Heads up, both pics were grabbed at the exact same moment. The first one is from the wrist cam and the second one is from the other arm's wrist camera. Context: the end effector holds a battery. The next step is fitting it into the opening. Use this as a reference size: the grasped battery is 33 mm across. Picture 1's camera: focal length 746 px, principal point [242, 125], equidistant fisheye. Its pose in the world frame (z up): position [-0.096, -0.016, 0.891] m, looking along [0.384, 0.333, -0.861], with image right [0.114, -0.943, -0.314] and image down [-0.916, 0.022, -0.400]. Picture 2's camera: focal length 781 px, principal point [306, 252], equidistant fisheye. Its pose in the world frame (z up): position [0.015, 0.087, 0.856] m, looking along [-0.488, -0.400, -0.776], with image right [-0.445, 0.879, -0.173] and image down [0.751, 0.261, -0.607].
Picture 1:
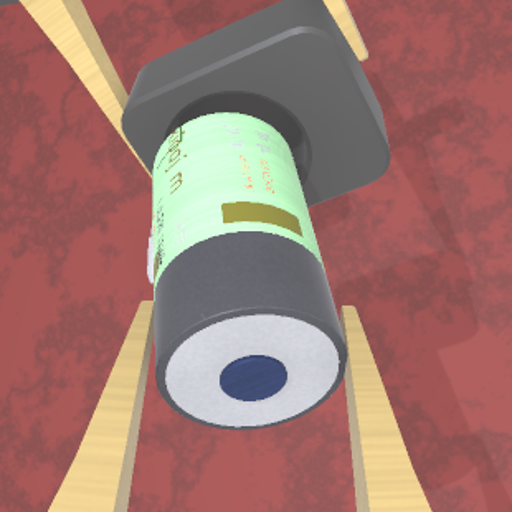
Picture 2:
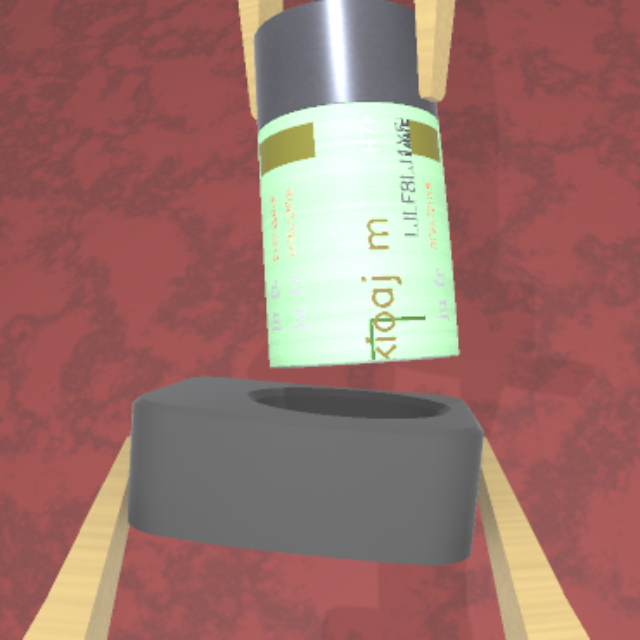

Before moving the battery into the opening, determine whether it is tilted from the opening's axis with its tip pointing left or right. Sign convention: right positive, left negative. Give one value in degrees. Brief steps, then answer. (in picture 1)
Tip at [223, 173]
50 mm back along its center line: [246, 329]
If it were straight, that would be at [201, 329]
The difference has a component of 44.3 px right
At about 5.55 px/mm, that's 44.3 / 5.55 = 8.0 mm
Its rear end leans asin(8.0 / 50) = 9° that way, so its tip points left
So: -9
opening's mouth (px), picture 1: [236, 156]
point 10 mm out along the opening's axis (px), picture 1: [234, 180]
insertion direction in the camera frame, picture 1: [0.06, -0.51, 0.86]
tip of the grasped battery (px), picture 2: [364, 363]
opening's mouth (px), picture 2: [349, 401]
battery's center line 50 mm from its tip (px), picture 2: [345, 89]
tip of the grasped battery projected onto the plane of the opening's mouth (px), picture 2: [361, 403]
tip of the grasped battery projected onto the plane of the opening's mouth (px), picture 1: [225, 156]
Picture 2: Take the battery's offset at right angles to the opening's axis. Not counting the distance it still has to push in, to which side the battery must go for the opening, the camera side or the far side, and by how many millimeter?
To the far side, 1.4 mm.
